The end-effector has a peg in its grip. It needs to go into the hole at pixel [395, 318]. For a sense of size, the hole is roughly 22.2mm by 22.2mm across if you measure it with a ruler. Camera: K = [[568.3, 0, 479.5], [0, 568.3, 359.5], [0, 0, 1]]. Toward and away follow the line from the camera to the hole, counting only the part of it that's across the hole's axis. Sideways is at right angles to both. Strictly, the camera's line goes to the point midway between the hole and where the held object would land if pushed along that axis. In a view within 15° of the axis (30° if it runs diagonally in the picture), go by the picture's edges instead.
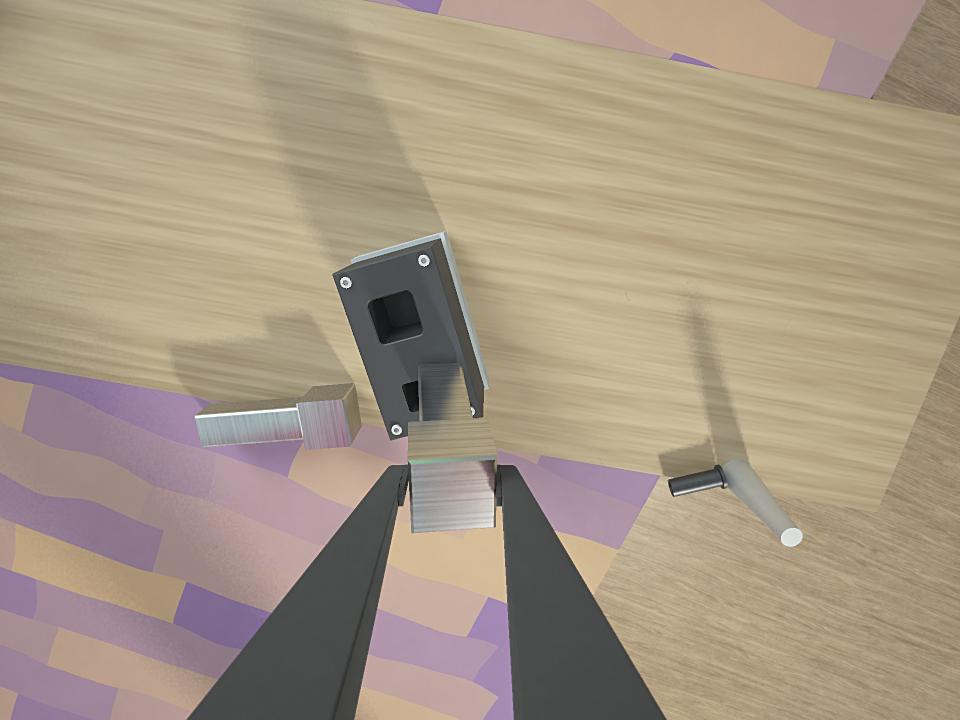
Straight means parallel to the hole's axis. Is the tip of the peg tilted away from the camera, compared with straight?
No
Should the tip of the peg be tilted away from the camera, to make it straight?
Yes
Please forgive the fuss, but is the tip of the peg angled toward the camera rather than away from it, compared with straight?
Yes
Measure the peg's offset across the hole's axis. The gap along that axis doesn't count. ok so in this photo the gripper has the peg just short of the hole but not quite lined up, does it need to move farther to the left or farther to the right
farther to the left
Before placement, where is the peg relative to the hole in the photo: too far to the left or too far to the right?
It's too far to the right.
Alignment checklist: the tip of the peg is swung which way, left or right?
left
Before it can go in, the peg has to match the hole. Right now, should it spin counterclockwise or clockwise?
counterclockwise
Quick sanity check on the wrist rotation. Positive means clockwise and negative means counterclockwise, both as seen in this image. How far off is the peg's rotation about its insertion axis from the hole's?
16°
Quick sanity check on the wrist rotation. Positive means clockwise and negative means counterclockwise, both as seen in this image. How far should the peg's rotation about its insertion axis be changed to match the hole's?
-16°
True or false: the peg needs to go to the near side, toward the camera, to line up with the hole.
True
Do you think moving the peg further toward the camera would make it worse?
No
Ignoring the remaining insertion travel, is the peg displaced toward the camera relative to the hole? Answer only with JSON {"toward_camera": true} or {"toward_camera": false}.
{"toward_camera": false}
